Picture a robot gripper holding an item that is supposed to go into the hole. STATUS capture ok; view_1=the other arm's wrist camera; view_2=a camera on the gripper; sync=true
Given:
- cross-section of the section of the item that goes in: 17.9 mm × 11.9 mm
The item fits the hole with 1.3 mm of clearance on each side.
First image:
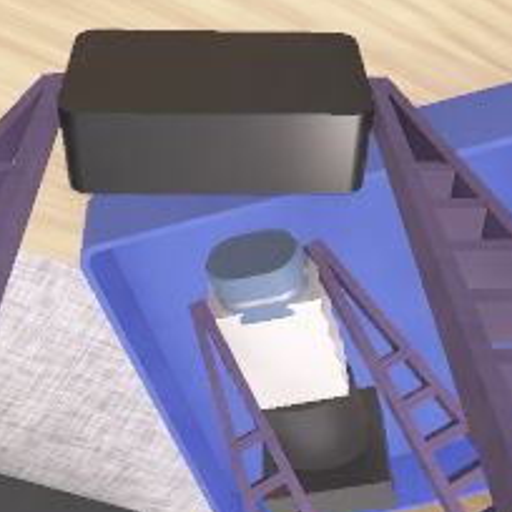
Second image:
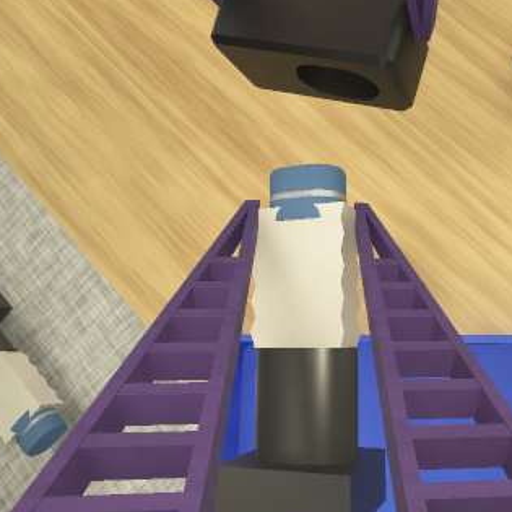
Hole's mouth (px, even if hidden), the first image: (255, 152)
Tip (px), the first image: (250, 254)
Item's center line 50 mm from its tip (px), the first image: (309, 408)
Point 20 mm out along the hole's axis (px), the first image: (252, 240)
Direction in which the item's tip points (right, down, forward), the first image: [-0.24, -0.74, -0.63]
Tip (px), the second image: (308, 173)
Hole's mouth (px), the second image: (337, 83)
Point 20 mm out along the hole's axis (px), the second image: (313, 164)
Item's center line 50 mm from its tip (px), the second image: (306, 394)
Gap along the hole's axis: 22.5 mm
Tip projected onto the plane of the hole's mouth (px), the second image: (334, 81)
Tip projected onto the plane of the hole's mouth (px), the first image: (254, 155)
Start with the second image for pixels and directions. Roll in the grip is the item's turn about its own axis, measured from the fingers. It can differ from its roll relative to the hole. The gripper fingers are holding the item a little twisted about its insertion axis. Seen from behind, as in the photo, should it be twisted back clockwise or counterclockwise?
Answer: Clockwise
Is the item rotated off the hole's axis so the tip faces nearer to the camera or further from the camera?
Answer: Further
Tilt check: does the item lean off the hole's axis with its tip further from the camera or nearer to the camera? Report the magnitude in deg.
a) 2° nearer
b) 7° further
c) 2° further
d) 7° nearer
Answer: b
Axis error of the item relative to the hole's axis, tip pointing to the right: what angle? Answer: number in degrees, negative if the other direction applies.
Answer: -15
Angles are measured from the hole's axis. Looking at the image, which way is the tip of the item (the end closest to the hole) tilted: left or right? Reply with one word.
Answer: left
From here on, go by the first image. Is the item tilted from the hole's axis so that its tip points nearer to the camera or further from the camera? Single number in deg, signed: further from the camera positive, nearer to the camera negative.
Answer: -1
